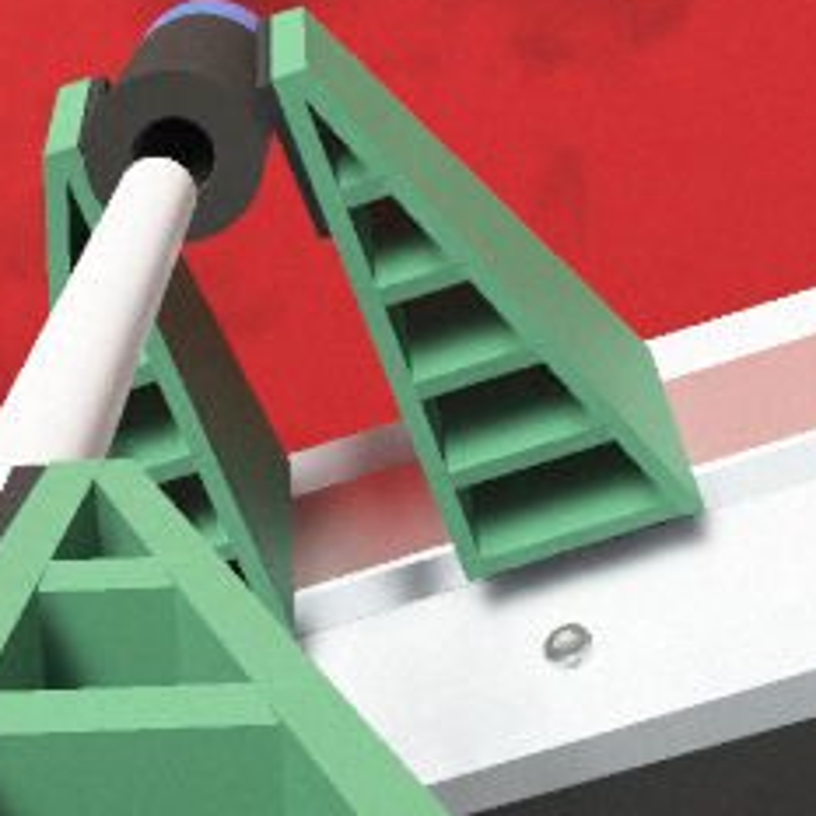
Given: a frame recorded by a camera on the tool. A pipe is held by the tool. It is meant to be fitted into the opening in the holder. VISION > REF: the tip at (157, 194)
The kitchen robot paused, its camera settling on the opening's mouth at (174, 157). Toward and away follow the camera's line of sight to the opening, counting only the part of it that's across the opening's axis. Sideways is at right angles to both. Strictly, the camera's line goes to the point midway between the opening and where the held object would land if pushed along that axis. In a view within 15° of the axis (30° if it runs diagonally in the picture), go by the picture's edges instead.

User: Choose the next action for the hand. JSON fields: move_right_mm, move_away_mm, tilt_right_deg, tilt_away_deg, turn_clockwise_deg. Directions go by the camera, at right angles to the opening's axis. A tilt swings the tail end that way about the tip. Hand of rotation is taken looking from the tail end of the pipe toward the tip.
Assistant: {"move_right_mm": 0.0, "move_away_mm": 0.0, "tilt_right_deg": 0, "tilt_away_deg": 0, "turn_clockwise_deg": 0}
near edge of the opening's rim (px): (189, 122)
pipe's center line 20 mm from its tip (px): (122, 276)
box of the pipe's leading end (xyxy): [119, 157, 196, 231]
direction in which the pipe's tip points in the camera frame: [-0.03, -0.28, 0.96]
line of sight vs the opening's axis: 16°
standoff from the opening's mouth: 11.4 mm
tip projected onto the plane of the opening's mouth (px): (174, 157)
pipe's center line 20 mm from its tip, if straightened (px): (122, 276)
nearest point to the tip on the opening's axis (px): (157, 194)
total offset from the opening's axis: 0.0 mm
